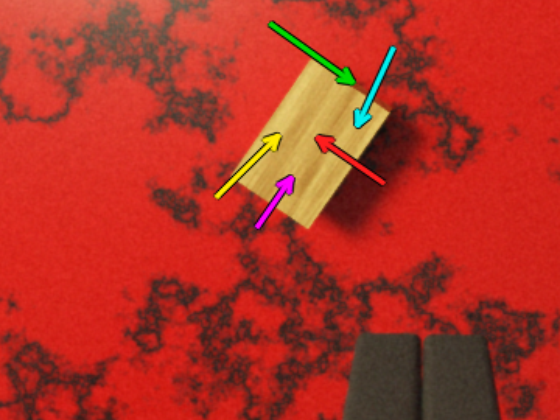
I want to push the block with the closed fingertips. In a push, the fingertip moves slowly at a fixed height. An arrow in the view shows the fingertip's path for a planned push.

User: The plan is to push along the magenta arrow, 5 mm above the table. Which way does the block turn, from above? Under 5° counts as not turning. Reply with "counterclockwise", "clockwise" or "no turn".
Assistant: no turn
